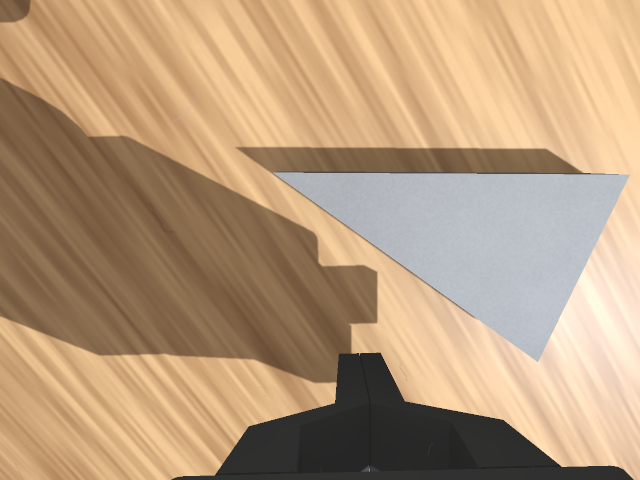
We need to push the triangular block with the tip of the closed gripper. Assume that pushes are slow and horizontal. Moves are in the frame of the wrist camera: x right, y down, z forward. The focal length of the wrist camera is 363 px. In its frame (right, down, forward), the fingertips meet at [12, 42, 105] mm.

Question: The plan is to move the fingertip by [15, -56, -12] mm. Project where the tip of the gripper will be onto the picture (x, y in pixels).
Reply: [421, 186]

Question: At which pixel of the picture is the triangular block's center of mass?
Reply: [469, 235]

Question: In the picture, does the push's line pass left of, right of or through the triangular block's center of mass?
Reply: Left of it

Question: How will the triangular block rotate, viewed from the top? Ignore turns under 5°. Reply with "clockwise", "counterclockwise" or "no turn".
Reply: clockwise

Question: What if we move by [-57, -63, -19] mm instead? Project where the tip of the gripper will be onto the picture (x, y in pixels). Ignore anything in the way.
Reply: [128, 152]

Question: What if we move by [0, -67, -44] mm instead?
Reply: [388, 90]
